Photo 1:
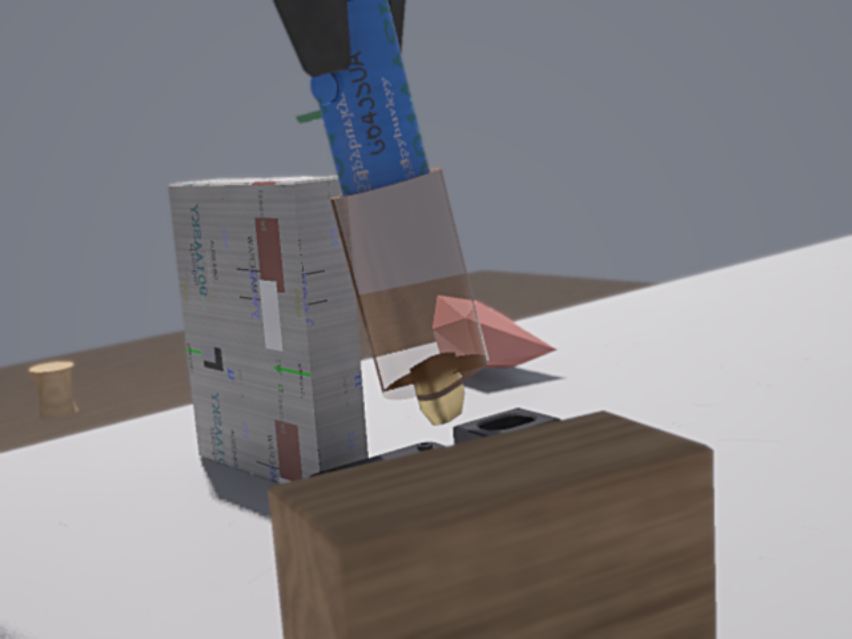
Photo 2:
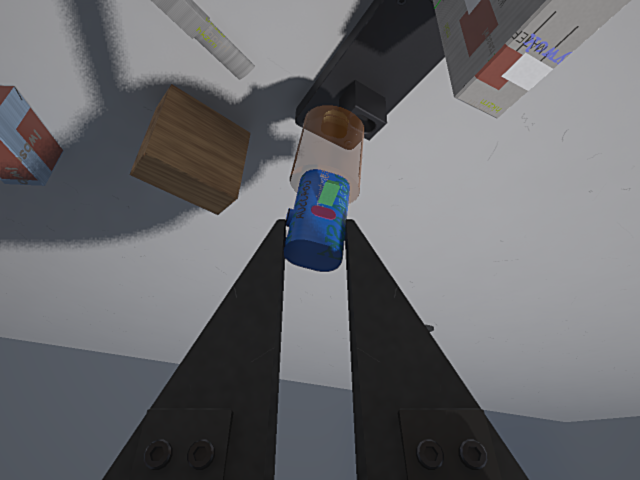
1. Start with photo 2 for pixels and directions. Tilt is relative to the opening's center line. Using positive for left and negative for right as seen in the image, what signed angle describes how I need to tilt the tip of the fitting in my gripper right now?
4°
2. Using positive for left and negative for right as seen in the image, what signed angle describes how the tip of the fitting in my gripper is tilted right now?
-4°
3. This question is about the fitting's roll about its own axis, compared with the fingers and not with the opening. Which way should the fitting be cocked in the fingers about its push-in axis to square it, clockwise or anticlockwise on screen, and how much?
anticlockwise, 15°
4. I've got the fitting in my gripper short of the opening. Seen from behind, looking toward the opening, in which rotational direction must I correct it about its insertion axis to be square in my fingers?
Counter-clockwise
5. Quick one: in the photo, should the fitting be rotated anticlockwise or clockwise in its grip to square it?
It should be rotated anticlockwise in its grip.
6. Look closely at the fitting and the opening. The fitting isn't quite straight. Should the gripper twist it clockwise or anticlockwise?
clockwise
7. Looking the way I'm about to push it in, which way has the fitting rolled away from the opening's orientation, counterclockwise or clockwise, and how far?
Counterclockwise, 18°.
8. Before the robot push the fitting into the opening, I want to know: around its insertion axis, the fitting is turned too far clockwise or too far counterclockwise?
Too far counterclockwise
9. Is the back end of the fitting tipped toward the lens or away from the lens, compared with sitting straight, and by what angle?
Toward the lens, 9°
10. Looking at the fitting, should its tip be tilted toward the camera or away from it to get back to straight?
toward
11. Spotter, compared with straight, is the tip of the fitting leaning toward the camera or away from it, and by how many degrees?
Away from the camera, 9°
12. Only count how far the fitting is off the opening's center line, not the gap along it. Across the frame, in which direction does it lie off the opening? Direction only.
left
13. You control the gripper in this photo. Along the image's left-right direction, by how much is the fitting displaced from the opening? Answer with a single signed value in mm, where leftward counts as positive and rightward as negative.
+12 mm
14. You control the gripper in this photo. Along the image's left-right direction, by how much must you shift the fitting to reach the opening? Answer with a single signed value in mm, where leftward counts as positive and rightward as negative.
-12 mm
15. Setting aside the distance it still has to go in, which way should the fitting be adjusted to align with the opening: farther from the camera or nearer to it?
Farther
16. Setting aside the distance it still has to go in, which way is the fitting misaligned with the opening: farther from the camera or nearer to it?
Nearer
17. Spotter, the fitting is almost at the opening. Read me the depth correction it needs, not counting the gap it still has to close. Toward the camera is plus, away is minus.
-9 mm
